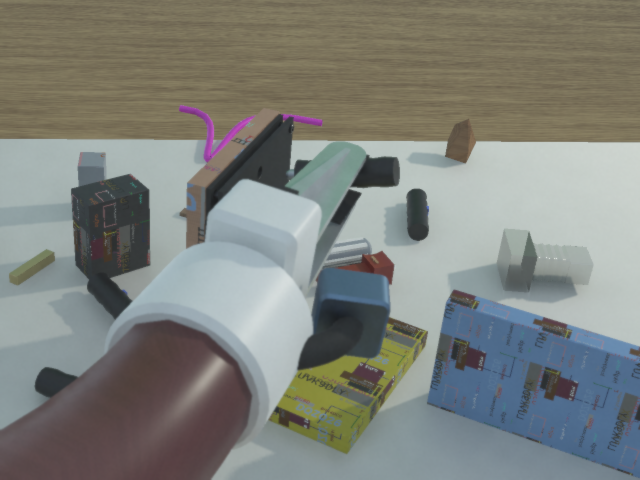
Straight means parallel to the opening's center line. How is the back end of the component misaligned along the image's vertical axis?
Tilted up
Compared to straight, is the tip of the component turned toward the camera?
No
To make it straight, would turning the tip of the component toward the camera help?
Yes
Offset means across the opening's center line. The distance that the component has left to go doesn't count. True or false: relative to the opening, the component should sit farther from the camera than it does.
True
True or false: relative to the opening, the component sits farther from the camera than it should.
False
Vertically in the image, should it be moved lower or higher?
Lower
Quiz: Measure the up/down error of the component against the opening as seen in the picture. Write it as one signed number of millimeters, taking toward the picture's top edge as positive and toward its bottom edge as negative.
+2.3 mm
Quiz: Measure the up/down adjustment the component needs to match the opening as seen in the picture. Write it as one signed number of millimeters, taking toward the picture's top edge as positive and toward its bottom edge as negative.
-2.3 mm
